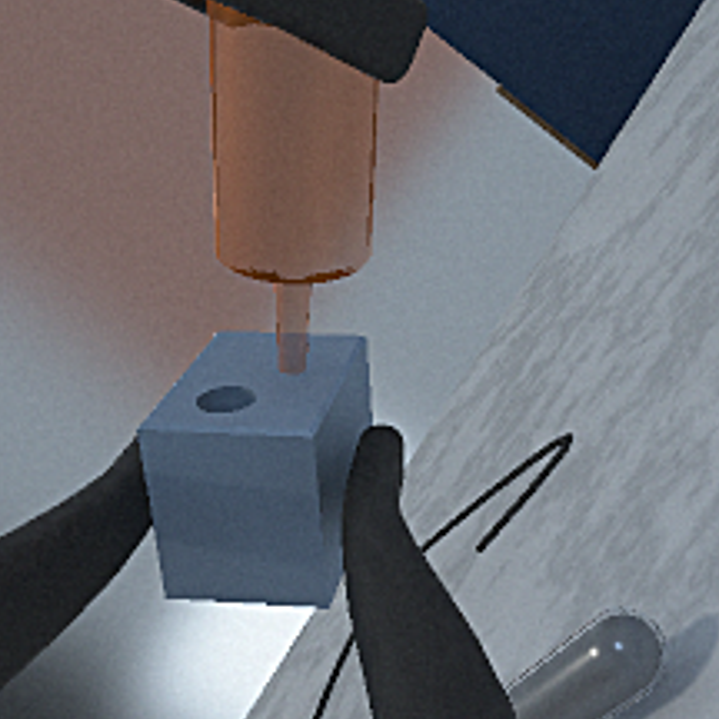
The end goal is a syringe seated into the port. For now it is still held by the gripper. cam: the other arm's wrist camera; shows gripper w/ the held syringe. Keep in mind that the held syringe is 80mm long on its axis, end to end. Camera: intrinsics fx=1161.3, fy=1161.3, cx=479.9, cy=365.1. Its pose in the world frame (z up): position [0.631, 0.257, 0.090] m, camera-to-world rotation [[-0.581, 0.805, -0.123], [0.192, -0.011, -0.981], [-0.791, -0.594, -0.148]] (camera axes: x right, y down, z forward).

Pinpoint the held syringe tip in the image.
[292, 367]
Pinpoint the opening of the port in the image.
[226, 399]
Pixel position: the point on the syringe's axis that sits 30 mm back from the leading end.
[294, 147]
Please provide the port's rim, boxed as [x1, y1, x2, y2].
[195, 386, 256, 413]
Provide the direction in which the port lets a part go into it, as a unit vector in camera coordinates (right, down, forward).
[0.02, 0.90, 0.43]
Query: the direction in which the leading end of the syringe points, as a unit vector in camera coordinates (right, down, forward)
[-0.09, 0.86, 0.51]
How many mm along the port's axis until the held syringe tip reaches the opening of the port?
0.4 mm
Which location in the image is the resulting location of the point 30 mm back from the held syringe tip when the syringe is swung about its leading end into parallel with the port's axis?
[269, 139]
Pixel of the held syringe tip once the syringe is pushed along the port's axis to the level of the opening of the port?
[292, 370]
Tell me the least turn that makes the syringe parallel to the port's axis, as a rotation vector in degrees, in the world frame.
[6, 5, 3]
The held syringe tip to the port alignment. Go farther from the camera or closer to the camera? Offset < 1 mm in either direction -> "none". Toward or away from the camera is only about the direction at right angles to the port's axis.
Closer
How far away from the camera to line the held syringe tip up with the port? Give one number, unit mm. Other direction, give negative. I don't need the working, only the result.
-6.3
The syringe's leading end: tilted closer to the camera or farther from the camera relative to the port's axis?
Farther
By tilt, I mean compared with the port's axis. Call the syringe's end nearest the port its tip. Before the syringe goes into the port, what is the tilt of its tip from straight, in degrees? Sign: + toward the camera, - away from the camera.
-7°
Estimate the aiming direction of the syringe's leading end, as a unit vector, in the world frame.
[0.68, -0.53, -0.51]
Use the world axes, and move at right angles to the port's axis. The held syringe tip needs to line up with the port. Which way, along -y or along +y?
+y
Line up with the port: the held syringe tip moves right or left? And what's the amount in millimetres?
Left, 8.6 mm
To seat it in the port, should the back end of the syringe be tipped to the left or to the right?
left
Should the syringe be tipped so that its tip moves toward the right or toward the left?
Its tip should move toward the right.
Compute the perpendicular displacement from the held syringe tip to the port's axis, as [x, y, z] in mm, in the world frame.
[7.8, 5.7, 4.5]
